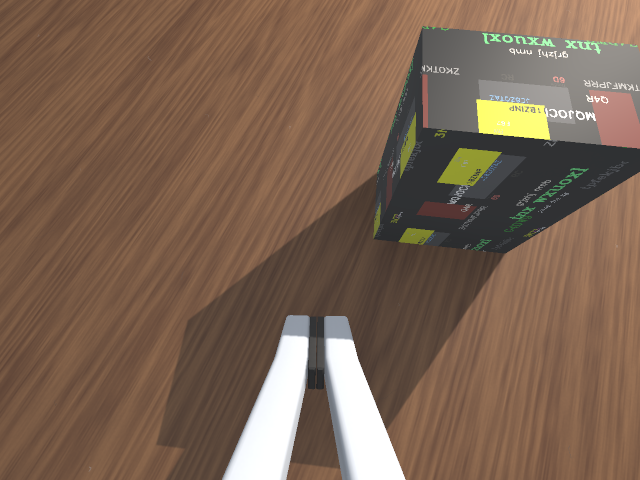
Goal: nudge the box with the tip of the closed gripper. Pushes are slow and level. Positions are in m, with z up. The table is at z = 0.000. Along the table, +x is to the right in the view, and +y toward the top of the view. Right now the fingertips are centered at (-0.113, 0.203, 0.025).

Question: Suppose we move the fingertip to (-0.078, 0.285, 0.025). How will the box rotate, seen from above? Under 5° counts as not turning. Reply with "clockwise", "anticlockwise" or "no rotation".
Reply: clockwise

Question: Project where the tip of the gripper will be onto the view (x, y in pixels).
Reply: (396, 136)

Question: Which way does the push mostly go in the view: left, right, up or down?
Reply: up

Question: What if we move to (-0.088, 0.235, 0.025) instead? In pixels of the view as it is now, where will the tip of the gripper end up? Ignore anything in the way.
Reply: (381, 242)

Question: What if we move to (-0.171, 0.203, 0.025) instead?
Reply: (150, 325)
